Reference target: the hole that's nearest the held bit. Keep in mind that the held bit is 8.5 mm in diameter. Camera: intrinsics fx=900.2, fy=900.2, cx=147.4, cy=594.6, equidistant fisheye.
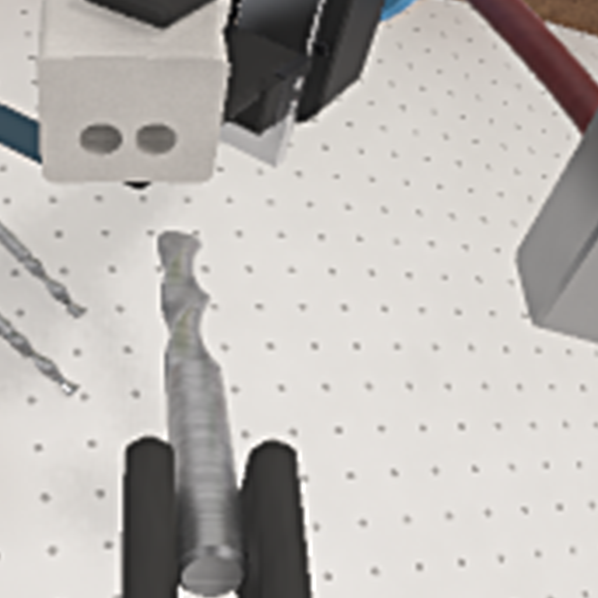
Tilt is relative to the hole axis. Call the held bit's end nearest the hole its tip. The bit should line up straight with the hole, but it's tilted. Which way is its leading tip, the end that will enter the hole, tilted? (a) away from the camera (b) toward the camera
a
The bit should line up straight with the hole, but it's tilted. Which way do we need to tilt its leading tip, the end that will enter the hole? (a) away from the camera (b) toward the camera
b
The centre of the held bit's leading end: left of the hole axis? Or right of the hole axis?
right
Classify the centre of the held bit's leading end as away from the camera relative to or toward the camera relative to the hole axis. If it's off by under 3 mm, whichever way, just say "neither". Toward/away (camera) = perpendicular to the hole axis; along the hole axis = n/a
neither
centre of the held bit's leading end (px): [179, 240]
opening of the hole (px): [155, 139]
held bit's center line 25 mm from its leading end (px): [186, 304]
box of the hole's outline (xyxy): [133, 123, 176, 155]
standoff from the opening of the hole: 28.9 mm
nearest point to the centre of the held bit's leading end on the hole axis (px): [162, 239]
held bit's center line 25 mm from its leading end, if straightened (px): [189, 346]
